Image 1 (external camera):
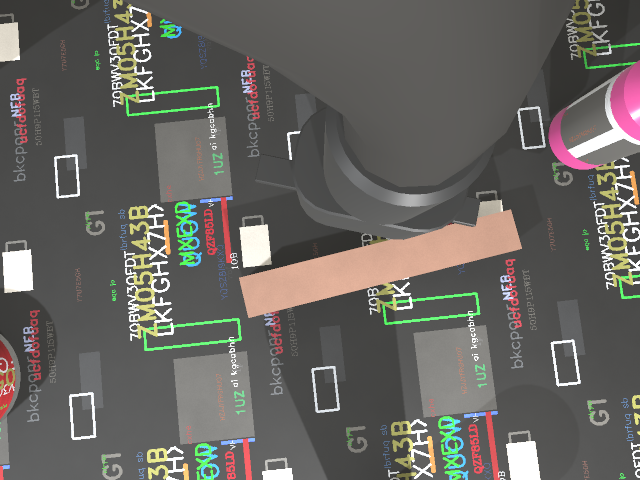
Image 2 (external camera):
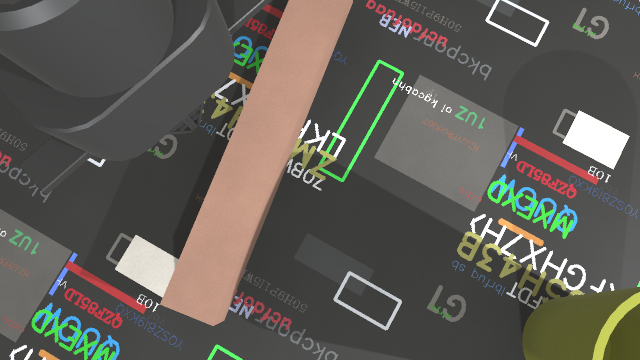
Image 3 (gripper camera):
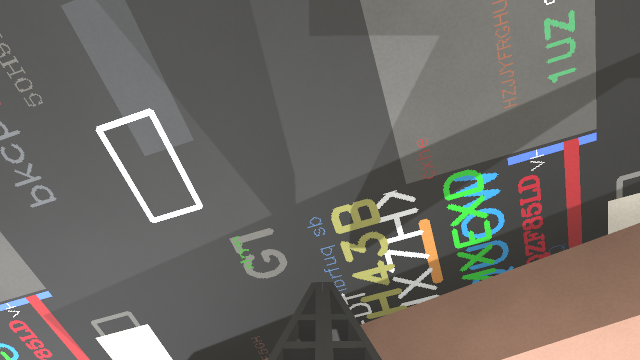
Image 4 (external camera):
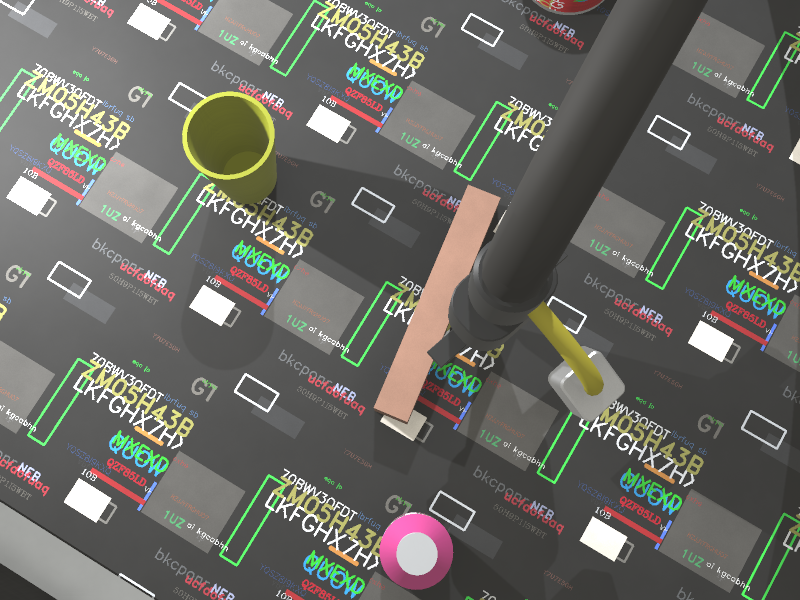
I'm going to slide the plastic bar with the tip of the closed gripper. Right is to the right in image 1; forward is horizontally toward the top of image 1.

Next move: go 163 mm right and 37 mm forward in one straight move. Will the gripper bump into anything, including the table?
Yes.
